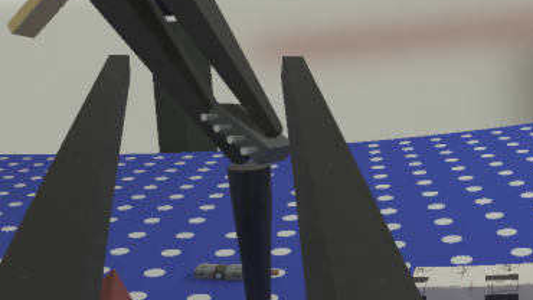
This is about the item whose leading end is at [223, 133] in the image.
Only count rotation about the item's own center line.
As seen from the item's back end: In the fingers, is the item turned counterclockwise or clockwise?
clockwise

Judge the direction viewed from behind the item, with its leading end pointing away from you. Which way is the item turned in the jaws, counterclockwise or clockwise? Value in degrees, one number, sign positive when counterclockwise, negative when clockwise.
-15

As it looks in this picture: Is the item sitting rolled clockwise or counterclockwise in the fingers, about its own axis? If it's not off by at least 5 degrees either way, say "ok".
counterclockwise
